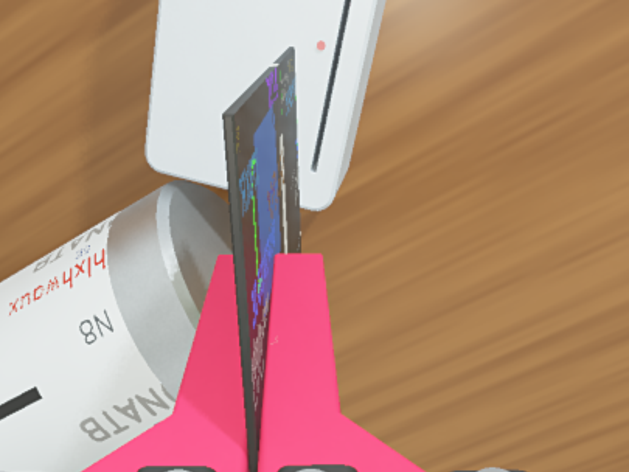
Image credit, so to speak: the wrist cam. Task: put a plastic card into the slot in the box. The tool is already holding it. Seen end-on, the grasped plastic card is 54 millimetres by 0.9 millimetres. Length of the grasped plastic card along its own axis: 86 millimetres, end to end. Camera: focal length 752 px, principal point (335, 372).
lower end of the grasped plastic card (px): (297, 200)
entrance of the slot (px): (337, 49)
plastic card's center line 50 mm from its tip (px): (279, 292)
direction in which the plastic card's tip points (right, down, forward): [0.00, -0.45, 0.90]
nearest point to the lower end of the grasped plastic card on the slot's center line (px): (314, 63)
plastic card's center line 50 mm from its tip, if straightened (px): (236, 293)
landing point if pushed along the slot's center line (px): (322, 162)
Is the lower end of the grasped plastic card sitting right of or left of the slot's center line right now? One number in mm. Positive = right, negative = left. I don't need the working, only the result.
-3.6
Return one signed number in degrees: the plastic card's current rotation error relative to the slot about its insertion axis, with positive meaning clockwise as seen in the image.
-13.1
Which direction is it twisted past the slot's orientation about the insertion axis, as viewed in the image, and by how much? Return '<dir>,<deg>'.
counterclockwise,13.1
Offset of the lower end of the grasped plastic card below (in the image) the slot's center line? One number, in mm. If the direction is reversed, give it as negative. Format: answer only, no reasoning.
+24.3
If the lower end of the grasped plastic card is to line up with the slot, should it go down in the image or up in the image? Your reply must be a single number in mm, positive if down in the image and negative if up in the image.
-24.3
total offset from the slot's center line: 24.5 mm
